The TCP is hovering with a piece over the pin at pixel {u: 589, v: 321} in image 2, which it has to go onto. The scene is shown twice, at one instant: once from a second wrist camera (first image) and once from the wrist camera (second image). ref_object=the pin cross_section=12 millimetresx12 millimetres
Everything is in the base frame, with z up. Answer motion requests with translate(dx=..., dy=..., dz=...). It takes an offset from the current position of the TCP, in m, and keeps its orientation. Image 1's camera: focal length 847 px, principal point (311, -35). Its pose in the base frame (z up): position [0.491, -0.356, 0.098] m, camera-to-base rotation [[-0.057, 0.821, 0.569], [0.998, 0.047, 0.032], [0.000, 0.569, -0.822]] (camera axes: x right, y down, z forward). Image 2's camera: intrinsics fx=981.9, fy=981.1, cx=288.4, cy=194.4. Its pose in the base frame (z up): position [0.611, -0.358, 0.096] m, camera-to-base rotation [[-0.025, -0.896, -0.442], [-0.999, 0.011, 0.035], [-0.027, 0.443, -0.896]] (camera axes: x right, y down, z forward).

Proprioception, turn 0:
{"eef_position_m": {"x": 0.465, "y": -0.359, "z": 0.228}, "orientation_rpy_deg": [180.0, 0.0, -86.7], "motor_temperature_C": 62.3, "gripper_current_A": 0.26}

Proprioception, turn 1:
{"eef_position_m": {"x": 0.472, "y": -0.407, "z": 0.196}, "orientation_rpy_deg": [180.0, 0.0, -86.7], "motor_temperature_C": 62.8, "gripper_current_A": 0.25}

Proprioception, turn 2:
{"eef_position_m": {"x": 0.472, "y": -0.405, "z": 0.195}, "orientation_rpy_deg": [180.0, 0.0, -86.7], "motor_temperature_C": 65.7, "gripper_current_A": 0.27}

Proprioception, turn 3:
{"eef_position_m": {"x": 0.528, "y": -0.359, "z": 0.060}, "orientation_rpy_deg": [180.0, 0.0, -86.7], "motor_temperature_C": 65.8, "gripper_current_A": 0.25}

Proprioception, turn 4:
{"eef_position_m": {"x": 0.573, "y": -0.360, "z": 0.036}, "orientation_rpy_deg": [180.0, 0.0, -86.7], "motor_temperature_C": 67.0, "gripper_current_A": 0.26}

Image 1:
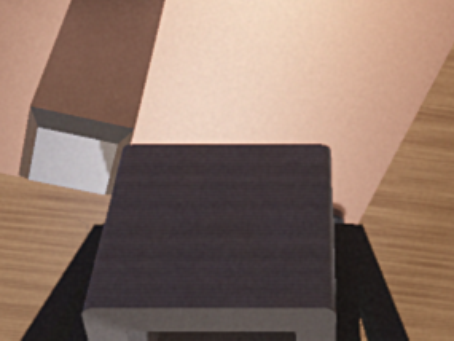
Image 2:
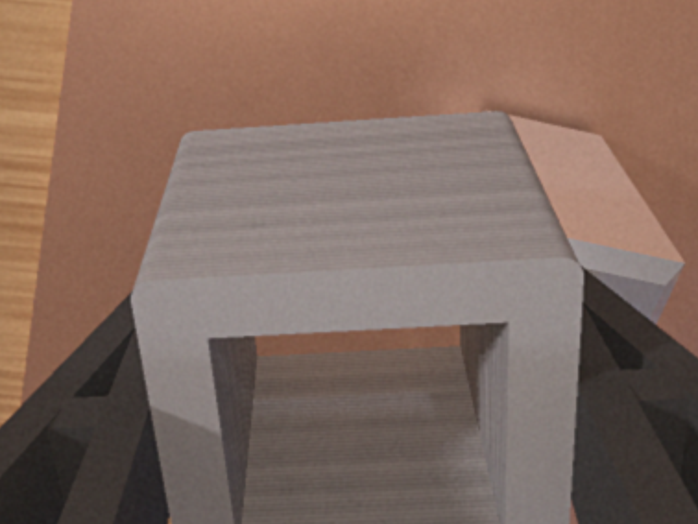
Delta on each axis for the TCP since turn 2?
{"x": 0.101, "y": 0.045, "z": -0.159}

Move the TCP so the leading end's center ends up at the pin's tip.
translate(dx=-0.006, dy=-0.019, dz=-0.001)
